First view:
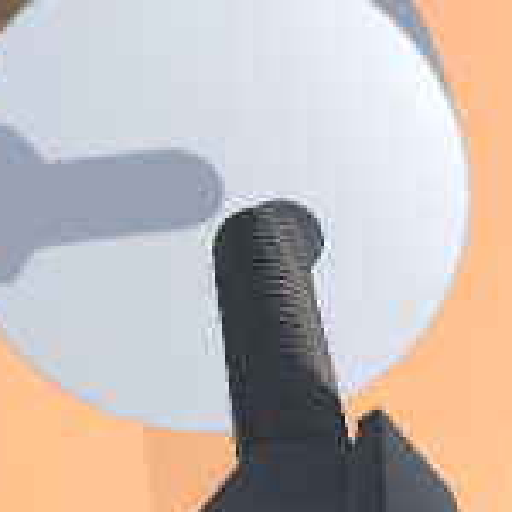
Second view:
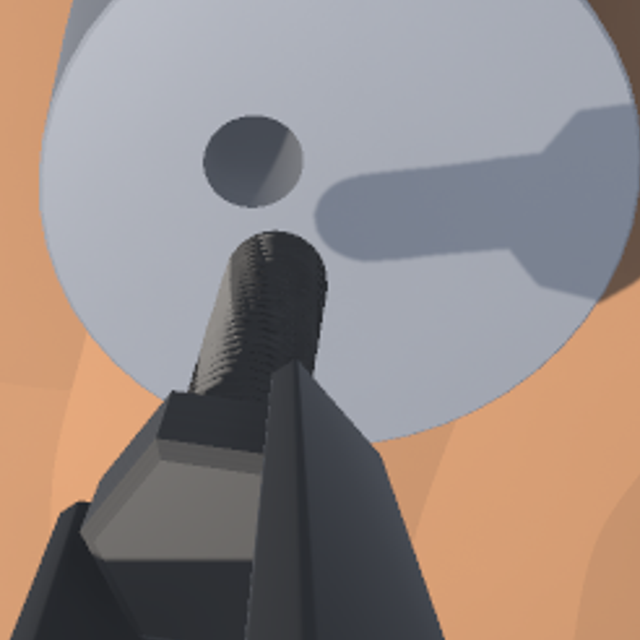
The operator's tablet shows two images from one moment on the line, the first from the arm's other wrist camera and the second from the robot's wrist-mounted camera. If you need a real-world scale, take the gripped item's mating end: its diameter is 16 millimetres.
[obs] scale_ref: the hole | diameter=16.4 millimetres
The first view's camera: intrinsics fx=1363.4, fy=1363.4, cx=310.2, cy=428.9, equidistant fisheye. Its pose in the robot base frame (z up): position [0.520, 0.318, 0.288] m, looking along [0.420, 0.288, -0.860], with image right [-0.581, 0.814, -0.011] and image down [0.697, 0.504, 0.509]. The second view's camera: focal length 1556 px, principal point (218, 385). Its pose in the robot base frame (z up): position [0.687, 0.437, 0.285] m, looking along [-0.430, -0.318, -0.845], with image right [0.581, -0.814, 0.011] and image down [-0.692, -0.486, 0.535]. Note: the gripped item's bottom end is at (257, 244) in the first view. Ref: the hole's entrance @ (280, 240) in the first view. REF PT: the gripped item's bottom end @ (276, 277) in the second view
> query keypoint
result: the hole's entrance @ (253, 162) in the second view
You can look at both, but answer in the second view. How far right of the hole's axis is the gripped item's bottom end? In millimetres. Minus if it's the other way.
2.2
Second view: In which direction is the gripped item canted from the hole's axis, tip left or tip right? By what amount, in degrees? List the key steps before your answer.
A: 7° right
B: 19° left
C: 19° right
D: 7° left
Tip at (276, 277)
50 mm back along its center line: (243, 419)
If it were straight, that would be at (293, 464)
The difference has a component of 46.5 px left
At about 7.94 px/mm, that's 46.5 / 7.94 = 5.9 mm
Its tail end leans asin(5.9 / 50) = 7° that way, so its tip points right
So: A
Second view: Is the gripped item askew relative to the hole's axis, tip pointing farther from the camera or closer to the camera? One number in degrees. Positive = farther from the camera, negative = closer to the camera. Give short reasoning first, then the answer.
If it were straight, the gripped item would be seen about 28° from end-on
It's seen about 21° from end-on
Its tail end leans 28 - 21 = 7° closer to the camera, so its tip points farther from the camera
So: 7
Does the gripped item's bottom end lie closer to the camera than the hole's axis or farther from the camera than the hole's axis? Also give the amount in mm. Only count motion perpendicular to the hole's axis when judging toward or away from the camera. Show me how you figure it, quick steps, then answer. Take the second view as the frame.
The second view: tip at (276, 277), hole at (253, 162)
The first view: tip at (257, 244), hole at (280, 240)
Let g be the gap along the axis, d the offset away from the second view's camera, and s the offset to the right in the second view
s ≈ 2.2 mm
In the second view it looks 17.7 mm out along the axis: 0.41 g + 0.91 d - 0.01 s = 17.7
In the first view it looks 1.0 mm out along the axis: 0.39 g - 0.91 d + 0.16 s = 1.0
Solving: g = 23.0 mm, d = 9.1 mm
So: 9.1 mm farther
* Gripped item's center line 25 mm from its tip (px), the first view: (271, 325)
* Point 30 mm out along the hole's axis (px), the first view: (274, 308)
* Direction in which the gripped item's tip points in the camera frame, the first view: [-0.12, -0.61, 0.78]
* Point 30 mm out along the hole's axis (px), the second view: (259, 246)
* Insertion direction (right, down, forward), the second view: [-0.01, -0.53, 0.85]
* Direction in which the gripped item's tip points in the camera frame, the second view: [0.12, -0.42, 0.90]
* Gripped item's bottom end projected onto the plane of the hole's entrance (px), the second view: (271, 211)
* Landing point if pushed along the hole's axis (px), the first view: (263, 196)
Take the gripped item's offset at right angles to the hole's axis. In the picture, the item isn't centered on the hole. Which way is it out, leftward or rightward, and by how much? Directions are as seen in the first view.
Leftward, 3.9 mm
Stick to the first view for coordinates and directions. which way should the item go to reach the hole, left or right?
right
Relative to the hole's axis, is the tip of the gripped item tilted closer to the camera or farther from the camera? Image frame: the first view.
Closer
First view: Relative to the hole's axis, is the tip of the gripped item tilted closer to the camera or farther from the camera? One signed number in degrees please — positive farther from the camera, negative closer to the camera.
-7
